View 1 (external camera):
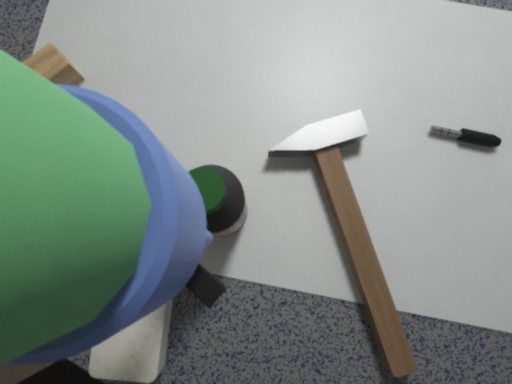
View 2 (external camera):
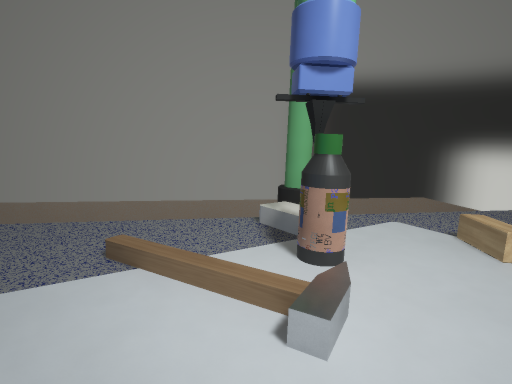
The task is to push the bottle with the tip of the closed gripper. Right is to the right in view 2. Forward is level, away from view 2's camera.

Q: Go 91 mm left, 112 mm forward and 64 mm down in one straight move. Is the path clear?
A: Yes.
